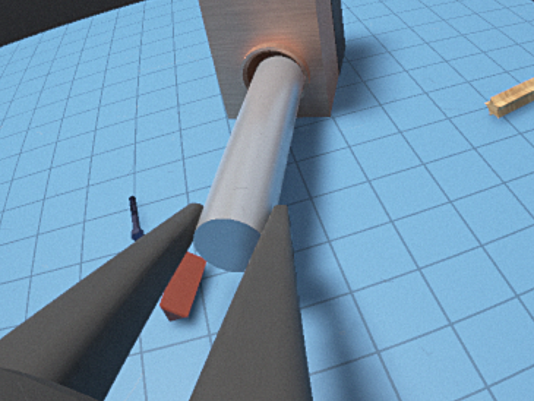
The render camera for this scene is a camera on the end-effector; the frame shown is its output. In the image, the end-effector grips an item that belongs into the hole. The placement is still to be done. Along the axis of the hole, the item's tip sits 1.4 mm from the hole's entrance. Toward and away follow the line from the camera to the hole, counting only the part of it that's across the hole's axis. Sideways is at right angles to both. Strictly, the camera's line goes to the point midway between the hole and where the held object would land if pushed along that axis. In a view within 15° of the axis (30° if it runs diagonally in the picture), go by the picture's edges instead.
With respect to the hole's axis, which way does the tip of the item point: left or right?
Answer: Left
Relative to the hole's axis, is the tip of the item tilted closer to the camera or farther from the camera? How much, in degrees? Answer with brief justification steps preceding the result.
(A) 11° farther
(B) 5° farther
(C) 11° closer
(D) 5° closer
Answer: Tip at [279, 78]
50 mm back along its center line: [264, 127]
If it were straight, that would be at [258, 133]
The difference has a component of 7.2 px closer to the camera
At about 1.62 px/mm, that's 7.2 / 1.62 = 4.4 mm
Its rear end leans asin(4.4 / 50) = 5° that way, so its tip points farther from the camera
Answer: B
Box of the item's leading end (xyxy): [255, 56, 303, 100]
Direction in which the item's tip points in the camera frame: [0.00, -0.56, 0.83]
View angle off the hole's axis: 34°
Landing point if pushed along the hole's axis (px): [279, 77]
